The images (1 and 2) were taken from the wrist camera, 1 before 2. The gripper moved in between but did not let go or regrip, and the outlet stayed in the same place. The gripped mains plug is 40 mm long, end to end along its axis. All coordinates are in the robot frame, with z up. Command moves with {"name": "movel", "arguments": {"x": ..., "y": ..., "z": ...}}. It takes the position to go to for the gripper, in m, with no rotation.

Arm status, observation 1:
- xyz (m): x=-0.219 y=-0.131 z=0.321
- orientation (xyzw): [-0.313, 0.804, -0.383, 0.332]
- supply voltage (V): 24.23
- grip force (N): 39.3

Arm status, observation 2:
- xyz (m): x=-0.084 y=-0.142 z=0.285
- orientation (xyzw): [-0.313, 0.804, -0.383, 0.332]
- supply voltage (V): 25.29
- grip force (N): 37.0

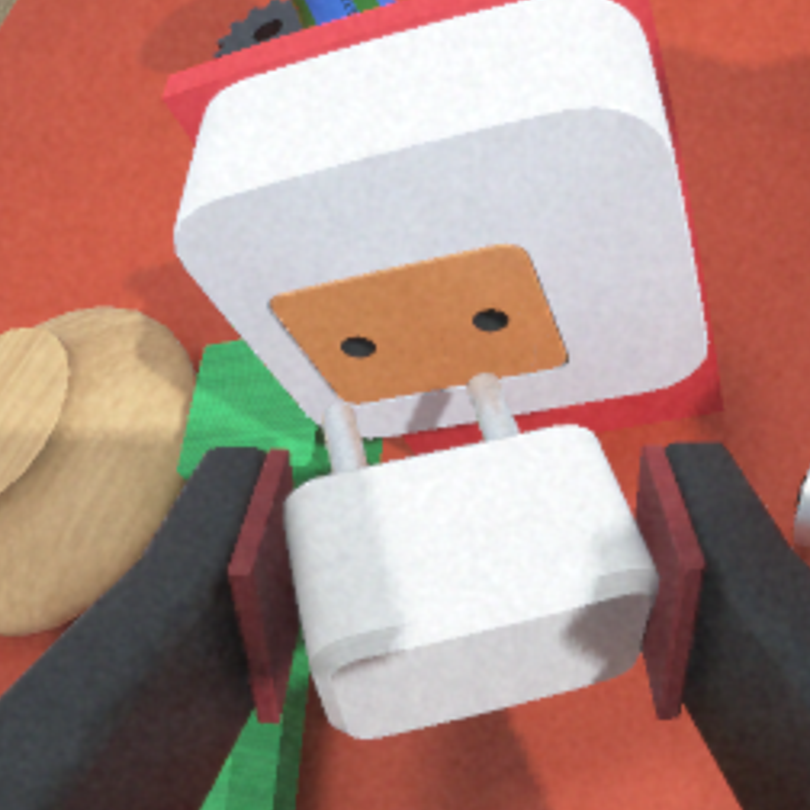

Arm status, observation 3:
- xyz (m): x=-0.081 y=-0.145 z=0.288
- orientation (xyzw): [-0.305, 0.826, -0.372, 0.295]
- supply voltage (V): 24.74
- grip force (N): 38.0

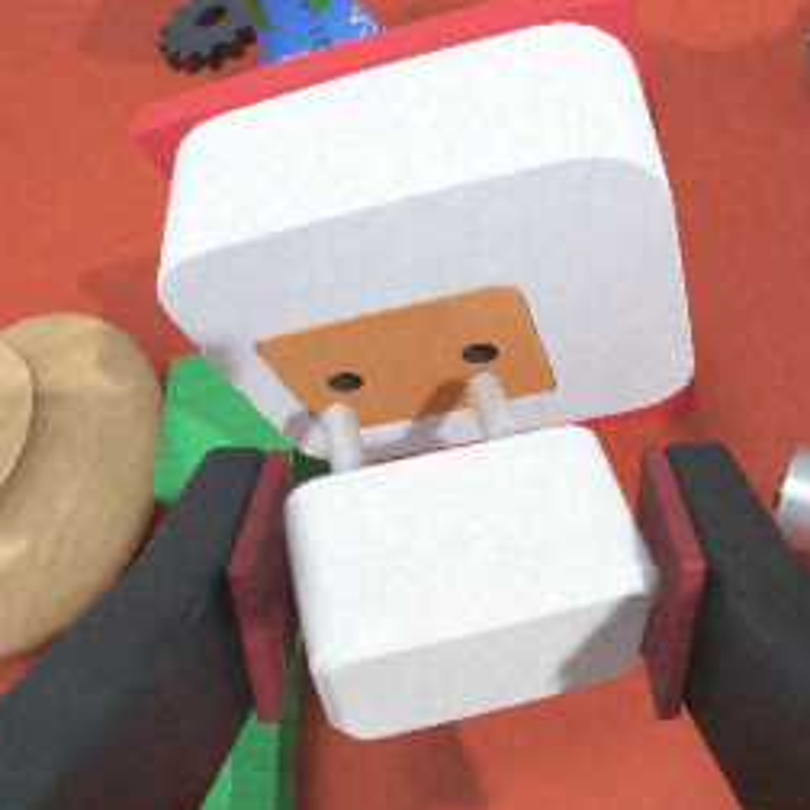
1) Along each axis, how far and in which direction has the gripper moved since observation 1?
x=0.138 y=-0.014 z=-0.033
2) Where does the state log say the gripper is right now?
x=-0.081 y=-0.145 z=0.288
